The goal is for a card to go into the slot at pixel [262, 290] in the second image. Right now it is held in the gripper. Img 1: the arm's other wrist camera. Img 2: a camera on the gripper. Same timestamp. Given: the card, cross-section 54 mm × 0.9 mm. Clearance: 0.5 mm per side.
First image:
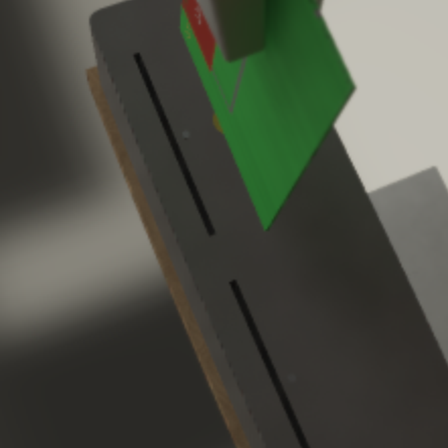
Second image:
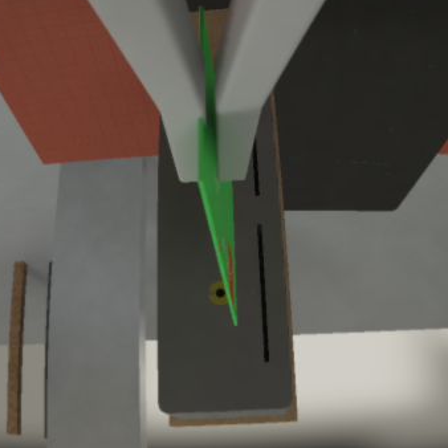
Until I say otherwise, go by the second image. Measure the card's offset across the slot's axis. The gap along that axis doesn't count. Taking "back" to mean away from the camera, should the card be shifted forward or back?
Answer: forward
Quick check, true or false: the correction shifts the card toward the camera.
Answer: True
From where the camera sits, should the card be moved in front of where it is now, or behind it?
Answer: in front
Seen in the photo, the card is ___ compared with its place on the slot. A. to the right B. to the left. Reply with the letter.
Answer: B
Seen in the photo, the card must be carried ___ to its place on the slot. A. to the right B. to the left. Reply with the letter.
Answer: A
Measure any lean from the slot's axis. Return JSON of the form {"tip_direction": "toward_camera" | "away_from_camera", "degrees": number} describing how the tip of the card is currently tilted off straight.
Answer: {"tip_direction": "toward_camera", "degrees": 6}
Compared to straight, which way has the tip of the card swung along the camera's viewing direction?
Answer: Toward the camera
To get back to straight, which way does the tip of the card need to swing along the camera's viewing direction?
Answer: Away from the camera
